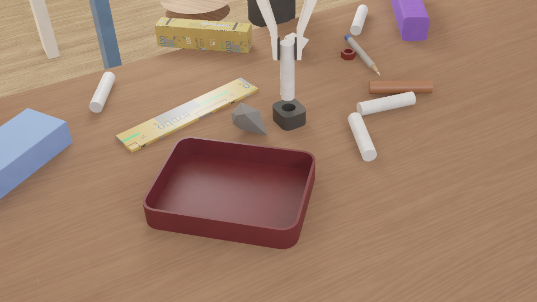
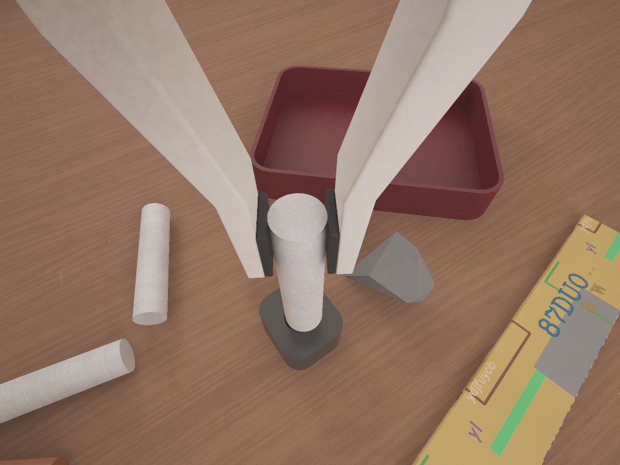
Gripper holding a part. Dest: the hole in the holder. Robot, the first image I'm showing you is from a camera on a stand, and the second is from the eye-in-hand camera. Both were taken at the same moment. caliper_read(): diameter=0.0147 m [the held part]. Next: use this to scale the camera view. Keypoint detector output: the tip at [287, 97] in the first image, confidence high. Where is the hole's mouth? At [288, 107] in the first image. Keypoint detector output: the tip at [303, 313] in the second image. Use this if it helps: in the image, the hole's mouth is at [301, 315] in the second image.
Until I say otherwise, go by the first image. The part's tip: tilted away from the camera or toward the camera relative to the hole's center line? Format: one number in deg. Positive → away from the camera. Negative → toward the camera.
0
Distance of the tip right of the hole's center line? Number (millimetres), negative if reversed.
-1.0
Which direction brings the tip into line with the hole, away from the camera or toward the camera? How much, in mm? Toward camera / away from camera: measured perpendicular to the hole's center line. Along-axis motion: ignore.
toward, 3.4 mm
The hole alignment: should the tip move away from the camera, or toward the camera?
toward
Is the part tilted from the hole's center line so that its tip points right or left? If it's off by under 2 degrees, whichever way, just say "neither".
neither
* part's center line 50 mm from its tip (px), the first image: [287, 55]
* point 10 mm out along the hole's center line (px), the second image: [300, 306]
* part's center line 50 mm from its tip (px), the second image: [299, 247]
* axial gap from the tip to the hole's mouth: 10.9 mm
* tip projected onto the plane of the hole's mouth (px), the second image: [304, 323]
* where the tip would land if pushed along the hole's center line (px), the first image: [287, 105]
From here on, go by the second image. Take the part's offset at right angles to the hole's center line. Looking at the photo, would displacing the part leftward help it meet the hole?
Yes
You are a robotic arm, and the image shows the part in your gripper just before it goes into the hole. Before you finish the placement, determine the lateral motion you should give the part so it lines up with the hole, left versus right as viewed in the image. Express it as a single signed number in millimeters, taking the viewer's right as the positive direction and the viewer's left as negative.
-1.0 mm
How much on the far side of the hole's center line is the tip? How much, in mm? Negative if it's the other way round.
-3.4
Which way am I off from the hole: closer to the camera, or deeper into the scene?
Closer to the camera.
